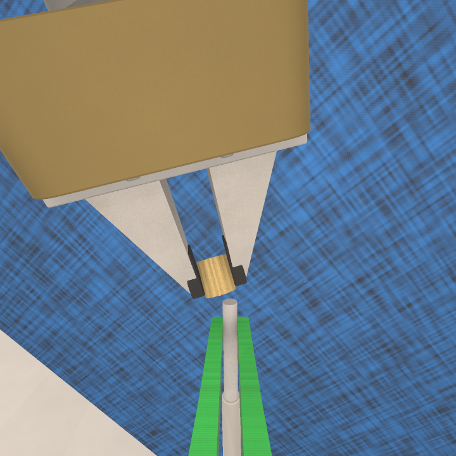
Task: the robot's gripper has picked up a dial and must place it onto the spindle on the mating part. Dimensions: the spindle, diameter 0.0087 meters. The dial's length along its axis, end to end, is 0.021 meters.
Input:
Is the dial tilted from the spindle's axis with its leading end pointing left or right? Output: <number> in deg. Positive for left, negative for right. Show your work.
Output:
Leading end at x=221, y=293
20 mm back along its center line: x=212, y=260
If it were straight, that would be at x=220, y=260
The difference has a component of 8.7 px left
At about 1.68 px/mm, that's 8.7 / 1.68 = 5.2 mm
Its rear end leans asin(5.2 / 20) = 15° that way, so its leading end points right
Final answer: -15
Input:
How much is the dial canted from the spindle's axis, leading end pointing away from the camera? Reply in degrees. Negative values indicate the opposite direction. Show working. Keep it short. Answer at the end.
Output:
If it were straight, the dial would be seen about 67° from end-on
It's seen about 84° from end-on
Its rear end leans 84 - 67 = 17° farther from the camera, so its leading end points closer to the camera
Final answer: -17
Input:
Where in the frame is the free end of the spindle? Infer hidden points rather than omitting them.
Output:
x=229, y=301
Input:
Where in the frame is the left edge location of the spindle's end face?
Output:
x=222, y=301
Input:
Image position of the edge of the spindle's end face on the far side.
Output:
x=229, y=298
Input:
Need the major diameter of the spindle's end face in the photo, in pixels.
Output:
14
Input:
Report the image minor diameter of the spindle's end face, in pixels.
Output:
7
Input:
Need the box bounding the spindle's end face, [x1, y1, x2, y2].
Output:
[222, 298, 237, 305]
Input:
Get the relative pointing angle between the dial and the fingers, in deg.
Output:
37
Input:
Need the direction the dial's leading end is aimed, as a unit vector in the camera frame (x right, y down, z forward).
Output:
[0.28, 0.95, -0.15]
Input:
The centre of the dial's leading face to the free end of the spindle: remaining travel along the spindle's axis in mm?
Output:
5.5 mm
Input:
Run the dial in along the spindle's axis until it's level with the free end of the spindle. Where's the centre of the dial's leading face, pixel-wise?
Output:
x=221, y=301
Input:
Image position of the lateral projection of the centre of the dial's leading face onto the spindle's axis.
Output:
x=229, y=292
